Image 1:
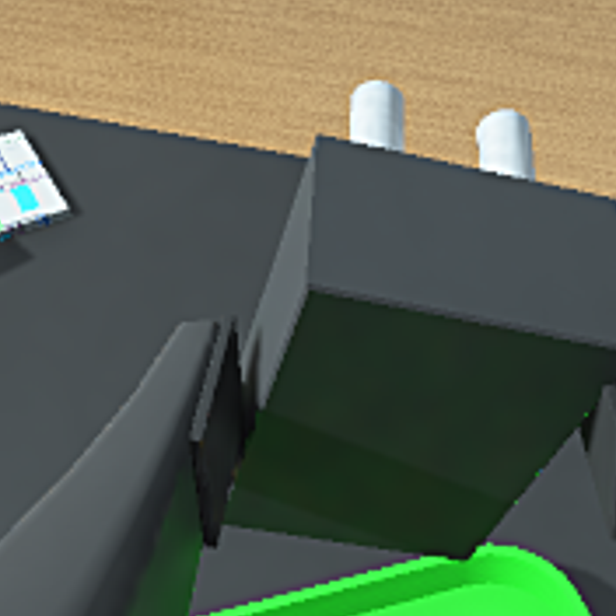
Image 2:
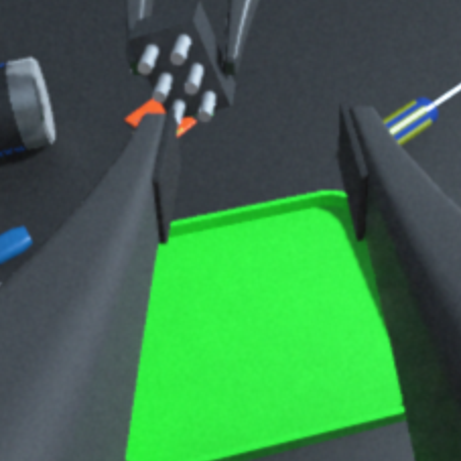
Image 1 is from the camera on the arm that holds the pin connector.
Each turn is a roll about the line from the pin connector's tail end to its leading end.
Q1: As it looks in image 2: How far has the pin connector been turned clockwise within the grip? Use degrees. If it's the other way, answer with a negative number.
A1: -18
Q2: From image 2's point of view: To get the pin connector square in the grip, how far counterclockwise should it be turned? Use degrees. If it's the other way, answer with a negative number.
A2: -18
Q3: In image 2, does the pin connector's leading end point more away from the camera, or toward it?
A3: toward
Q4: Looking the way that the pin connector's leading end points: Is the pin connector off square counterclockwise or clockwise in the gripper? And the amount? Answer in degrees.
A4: clockwise, 18 degrees
